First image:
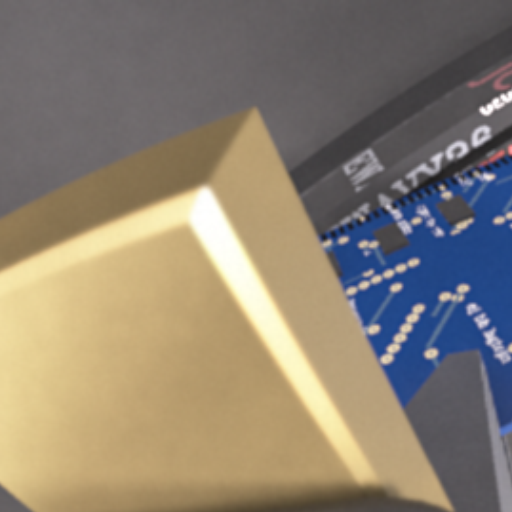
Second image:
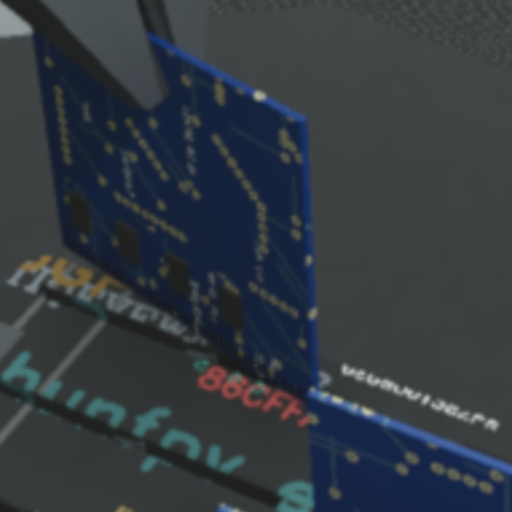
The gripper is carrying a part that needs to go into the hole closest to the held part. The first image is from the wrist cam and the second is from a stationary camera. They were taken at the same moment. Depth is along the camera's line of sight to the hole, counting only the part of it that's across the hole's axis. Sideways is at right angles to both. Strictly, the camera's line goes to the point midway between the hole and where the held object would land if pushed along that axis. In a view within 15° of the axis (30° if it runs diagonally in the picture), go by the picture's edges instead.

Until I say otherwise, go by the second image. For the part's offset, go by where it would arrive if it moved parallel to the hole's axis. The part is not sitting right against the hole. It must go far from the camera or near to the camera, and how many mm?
Near to the camera, by 4.4 mm.
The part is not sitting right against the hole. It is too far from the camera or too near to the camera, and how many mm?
Too far from the camera, by 4.4 mm.
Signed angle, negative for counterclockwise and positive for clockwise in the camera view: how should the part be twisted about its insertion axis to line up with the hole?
-13°
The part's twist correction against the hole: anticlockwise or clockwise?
The twist correction is anticlockwise.
